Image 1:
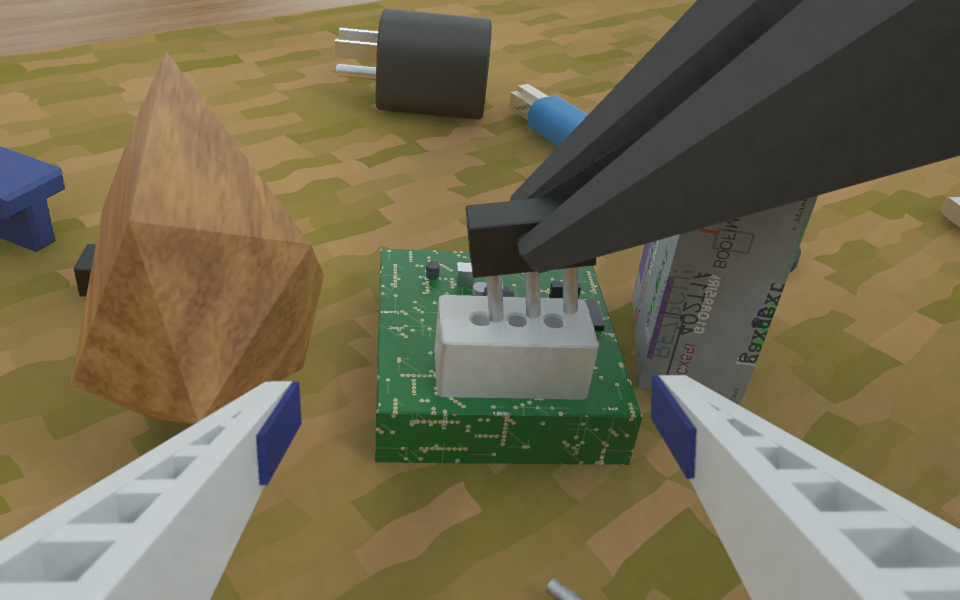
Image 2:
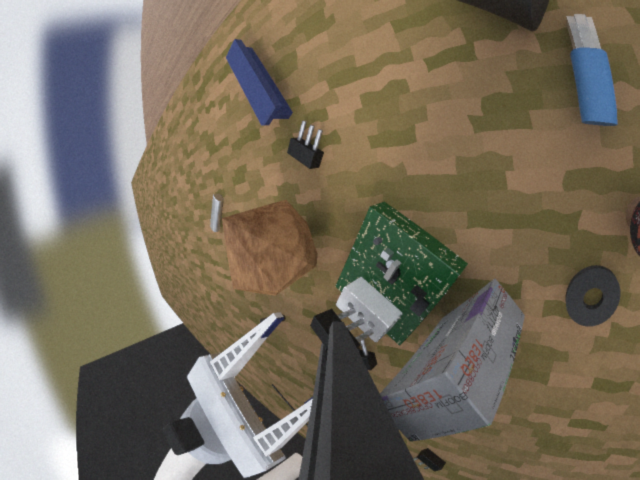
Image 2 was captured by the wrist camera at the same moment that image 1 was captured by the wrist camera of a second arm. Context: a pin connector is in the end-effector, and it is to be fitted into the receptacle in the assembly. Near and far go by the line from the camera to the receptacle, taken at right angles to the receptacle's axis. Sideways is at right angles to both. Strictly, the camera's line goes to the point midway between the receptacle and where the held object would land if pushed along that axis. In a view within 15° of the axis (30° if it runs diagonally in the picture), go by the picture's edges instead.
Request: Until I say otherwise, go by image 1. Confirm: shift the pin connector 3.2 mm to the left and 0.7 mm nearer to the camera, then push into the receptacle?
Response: Not yet. Tilt the pin connector's tail end 9° to the right and 2° further from the camera, pivoting on its leading end. Then make that move, and guide it straight in.
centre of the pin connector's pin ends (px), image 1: x=533, y=314
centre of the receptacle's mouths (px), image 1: x=517, y=319
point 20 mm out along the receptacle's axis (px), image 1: x=529, y=241
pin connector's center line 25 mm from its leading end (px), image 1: x=530, y=214
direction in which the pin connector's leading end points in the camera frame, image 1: [0.06, 0.80, 0.60]
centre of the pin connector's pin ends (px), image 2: x=362, y=321
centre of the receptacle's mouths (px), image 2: x=360, y=315
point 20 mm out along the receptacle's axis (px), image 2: x=336, y=333
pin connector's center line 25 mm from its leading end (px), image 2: x=326, y=338
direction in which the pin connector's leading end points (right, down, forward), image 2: [0.80, -0.19, 0.57]
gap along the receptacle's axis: 1.7 mm
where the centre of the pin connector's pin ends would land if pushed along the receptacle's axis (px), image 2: x=364, y=319
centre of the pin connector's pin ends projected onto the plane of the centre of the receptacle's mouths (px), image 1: x=532, y=320
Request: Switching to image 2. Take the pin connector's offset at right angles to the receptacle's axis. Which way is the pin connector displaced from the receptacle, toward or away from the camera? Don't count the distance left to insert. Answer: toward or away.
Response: toward
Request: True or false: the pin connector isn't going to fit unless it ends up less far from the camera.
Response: False
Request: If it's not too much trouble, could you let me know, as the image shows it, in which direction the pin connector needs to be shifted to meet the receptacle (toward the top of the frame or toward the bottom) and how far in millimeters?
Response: Toward the top of the frame, 3.2 mm
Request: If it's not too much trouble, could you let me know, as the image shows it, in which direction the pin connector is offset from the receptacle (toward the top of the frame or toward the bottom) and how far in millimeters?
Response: Toward the bottom of the frame, 3.2 mm
